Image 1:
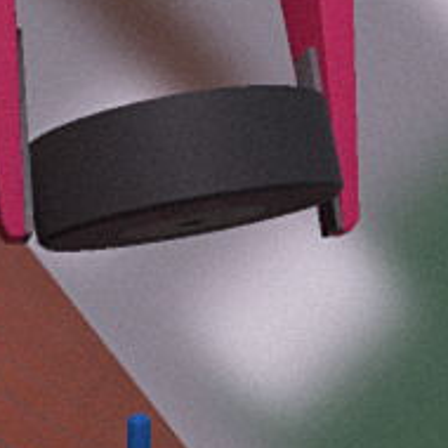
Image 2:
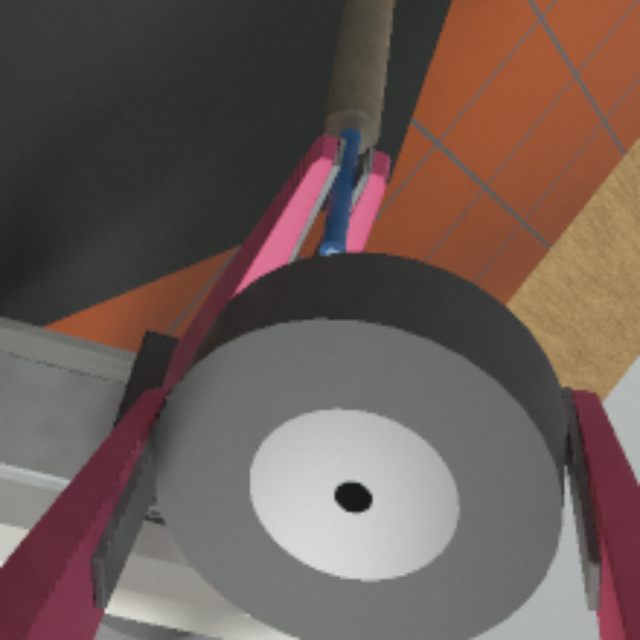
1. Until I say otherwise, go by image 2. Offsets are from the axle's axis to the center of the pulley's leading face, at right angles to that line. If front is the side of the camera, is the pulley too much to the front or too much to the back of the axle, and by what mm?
Too much to the front, 1.1 mm.
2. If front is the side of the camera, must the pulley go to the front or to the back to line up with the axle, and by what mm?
To the back, 1.1 mm.
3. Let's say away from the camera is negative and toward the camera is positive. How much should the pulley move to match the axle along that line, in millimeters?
-1.1 mm
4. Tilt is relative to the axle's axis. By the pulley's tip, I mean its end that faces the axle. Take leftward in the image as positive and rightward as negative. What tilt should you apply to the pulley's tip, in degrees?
8°
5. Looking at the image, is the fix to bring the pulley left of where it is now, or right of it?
The fix is to bring it left.
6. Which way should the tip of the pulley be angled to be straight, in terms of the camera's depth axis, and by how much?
Toward the camera, 10°
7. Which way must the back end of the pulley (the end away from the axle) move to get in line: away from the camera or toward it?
Away from the camera
